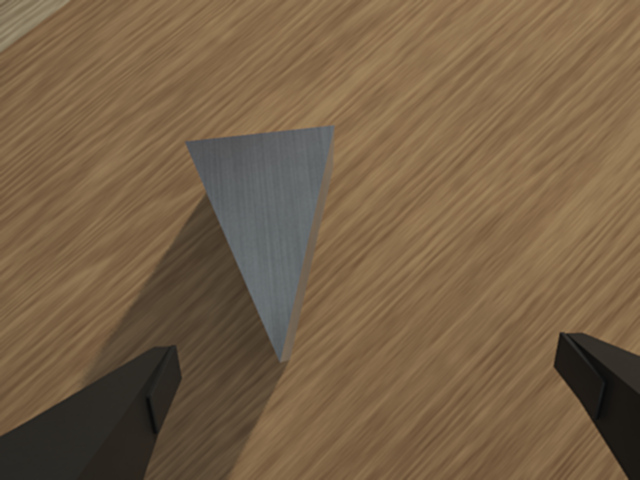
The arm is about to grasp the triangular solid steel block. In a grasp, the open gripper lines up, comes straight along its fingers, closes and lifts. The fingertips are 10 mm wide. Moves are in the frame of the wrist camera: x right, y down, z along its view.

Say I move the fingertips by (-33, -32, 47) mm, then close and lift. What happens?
It's held firmly, and lifts cleanly.

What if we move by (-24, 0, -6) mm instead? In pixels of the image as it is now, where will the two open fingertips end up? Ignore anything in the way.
(69, 367) and (465, 355)
